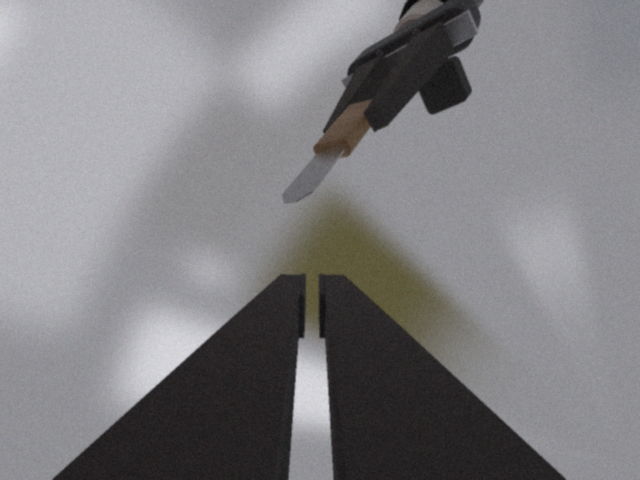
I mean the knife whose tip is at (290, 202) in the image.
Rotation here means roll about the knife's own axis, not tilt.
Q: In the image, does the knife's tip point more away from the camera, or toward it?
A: Toward
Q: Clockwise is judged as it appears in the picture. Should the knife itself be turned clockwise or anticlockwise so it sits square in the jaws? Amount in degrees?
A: Anticlockwise, 12°
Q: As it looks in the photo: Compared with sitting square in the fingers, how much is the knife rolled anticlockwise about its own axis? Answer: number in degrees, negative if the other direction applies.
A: -12
